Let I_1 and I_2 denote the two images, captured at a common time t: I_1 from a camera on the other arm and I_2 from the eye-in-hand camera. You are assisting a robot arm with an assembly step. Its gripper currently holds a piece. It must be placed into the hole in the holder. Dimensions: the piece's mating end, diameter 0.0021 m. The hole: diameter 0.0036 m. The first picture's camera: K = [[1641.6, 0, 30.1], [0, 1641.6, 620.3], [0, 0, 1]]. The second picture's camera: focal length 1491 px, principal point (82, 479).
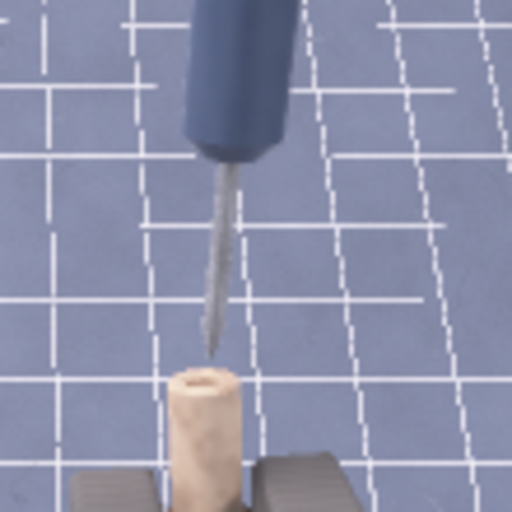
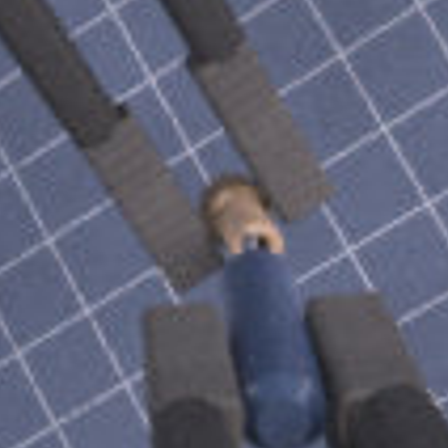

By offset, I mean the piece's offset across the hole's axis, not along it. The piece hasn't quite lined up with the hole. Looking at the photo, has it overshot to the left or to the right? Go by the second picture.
It has overshot to the left.
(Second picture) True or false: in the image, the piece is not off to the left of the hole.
False
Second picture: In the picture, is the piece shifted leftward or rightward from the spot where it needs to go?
It's shifted leftward.
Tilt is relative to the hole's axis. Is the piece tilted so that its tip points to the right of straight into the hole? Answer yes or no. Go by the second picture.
yes
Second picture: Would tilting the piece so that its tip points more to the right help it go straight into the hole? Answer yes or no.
no
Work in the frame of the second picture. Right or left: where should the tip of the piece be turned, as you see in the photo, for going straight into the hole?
left
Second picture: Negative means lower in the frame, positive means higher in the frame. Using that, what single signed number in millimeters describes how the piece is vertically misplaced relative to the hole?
+3.6 mm
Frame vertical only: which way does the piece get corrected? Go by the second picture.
Toward the bottom
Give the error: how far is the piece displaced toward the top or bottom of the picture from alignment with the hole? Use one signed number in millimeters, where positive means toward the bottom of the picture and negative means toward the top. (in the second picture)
-3.6 mm
